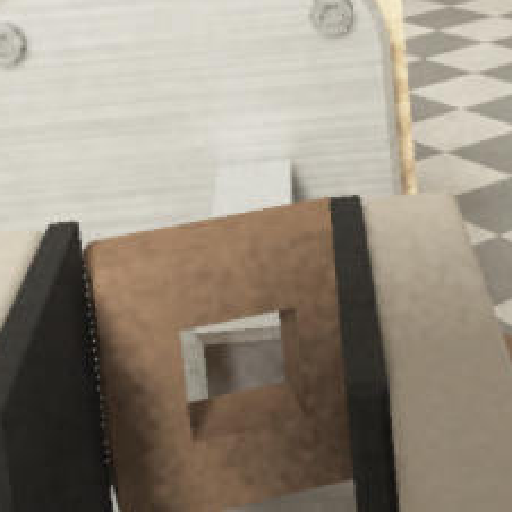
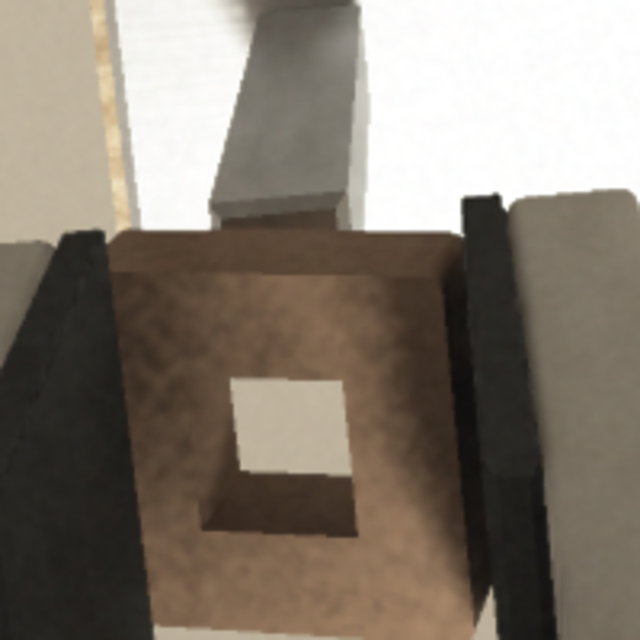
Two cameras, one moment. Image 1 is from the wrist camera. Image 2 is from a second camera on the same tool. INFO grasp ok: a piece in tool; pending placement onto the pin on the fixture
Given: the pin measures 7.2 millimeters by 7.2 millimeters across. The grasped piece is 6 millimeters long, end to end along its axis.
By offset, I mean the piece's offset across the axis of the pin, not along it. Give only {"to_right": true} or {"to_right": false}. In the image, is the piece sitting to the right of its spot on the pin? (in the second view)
{"to_right": true}
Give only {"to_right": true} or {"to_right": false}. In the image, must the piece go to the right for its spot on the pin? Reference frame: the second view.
{"to_right": false}
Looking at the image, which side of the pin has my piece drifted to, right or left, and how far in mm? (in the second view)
Right, 2 mm
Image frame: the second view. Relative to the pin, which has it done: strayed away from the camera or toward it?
away
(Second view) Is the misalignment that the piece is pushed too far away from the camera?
Yes
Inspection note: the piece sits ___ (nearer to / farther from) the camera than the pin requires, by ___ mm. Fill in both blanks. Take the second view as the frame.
Farther from, 5 mm
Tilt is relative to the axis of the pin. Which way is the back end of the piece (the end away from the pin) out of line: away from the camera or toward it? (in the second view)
Away from the camera
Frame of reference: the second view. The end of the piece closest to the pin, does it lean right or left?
It leans right.
